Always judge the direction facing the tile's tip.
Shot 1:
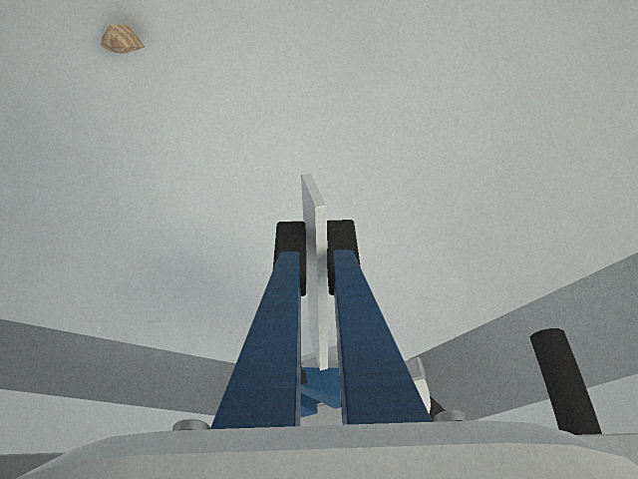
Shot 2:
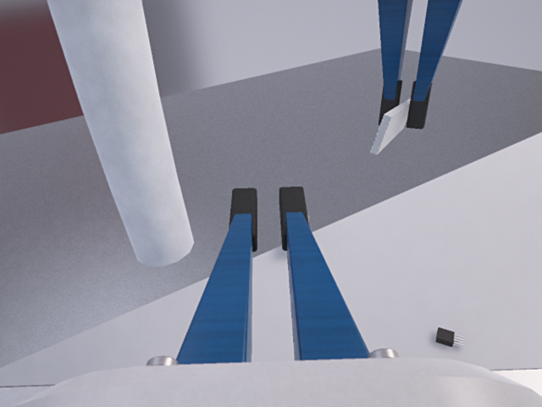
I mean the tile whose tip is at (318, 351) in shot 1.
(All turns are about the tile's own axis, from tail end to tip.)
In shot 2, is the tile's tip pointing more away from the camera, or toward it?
toward
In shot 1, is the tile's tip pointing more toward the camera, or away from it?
away
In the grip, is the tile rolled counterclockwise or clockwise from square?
clockwise
